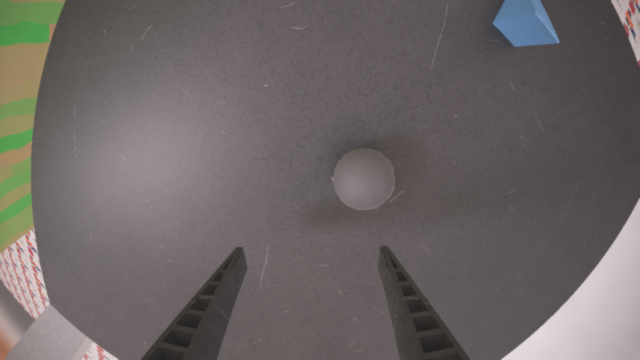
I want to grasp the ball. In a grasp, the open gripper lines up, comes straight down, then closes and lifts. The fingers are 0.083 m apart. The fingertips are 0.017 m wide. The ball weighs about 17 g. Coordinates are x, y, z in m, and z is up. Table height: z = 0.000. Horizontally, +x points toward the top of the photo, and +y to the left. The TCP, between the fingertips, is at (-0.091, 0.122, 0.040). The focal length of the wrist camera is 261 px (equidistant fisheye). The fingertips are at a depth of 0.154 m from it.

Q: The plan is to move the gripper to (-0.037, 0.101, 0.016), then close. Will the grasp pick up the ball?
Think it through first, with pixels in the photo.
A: Open fingertips: (278, 163) and (412, 160)
Their height above the table: 0.016 m
Way in: clear.
The fingers overlap it by 0.022 m from their tips.
Width at the pads: 0.036 m
Once gripped, the pads press on it about 10° from head-on.
Weight: about 17 g
Center of mass: (364, 179), 0.011 m horizontally from the middle of where it's gripped
The pads can hold that.
Answer: Yes.
